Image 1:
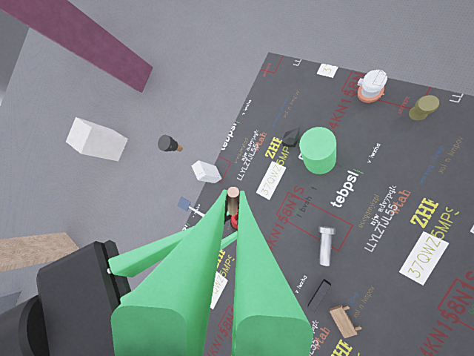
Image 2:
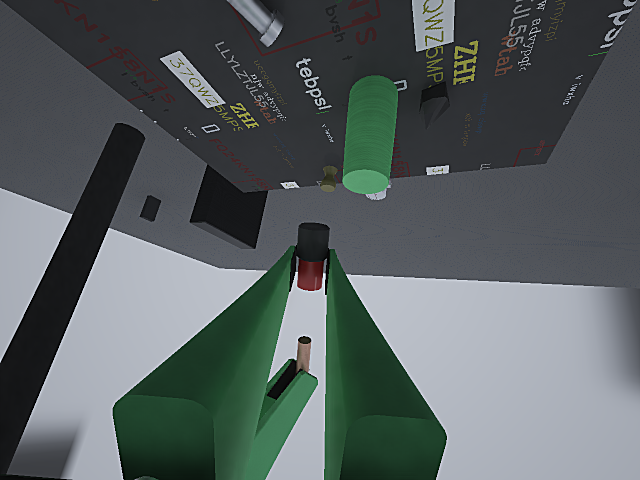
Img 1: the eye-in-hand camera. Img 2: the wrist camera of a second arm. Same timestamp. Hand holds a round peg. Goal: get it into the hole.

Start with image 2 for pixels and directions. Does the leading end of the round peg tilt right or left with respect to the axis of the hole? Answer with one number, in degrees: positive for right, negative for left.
0
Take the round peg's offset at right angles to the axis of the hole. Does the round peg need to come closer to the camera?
No.
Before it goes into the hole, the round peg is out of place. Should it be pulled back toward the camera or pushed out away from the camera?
Pushed out
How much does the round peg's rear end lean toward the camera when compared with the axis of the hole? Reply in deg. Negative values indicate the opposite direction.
0
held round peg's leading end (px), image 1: [232, 211]
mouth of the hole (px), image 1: [238, 217]
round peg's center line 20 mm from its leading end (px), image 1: [233, 203]
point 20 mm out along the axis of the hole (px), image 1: [239, 211]
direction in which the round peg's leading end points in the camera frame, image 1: [-0.02, 0.46, 0.89]
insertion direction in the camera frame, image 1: [-0.03, 0.47, 0.88]
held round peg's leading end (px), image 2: [304, 340]
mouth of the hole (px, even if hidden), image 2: [309, 285]
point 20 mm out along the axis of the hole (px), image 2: [307, 315]
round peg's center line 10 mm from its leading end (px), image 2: [303, 354]
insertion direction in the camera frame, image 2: [0.09, -0.97, -0.23]
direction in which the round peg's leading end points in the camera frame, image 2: [0.09, -0.97, -0.23]
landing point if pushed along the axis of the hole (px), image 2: [308, 290]
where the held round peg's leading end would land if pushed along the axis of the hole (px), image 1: [232, 221]
